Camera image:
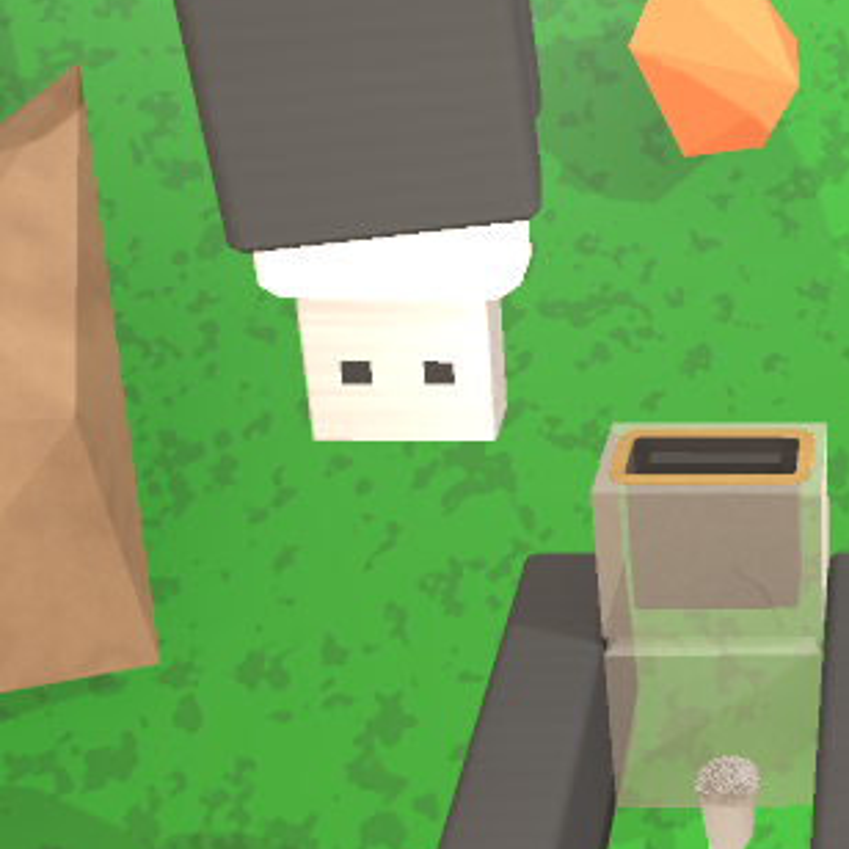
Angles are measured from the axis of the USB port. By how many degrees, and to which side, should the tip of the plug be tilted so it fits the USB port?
2° to the right
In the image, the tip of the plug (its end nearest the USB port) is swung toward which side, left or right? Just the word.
left
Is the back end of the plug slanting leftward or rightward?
It slants rightward.
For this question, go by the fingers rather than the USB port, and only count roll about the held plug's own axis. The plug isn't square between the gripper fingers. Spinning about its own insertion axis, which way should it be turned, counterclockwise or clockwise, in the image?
counterclockwise
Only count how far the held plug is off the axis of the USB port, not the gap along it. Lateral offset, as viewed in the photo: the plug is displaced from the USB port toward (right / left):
Left
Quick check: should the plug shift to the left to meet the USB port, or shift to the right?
It should shift to the right.
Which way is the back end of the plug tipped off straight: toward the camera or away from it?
The back end is tipped toward the camera.
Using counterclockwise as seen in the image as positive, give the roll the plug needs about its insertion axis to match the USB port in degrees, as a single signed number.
-3
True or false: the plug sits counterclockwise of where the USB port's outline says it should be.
True.
